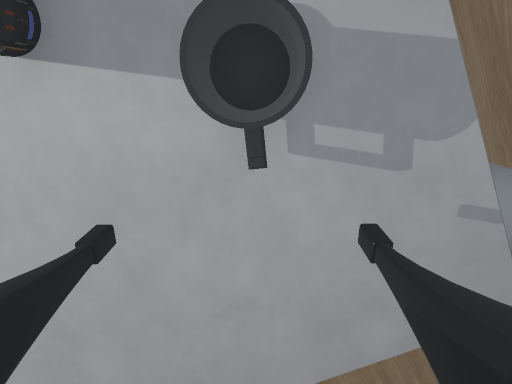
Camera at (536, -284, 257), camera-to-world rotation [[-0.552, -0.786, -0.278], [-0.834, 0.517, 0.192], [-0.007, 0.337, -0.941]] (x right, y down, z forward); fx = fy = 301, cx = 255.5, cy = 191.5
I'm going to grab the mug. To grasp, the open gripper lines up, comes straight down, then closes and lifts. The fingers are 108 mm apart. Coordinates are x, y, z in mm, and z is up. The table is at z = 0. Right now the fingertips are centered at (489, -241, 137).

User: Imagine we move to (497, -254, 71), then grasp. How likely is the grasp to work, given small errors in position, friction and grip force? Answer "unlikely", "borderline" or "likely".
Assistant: borderline

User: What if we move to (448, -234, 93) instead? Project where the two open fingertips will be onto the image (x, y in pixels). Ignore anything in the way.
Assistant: (183, 256) and (356, 255)
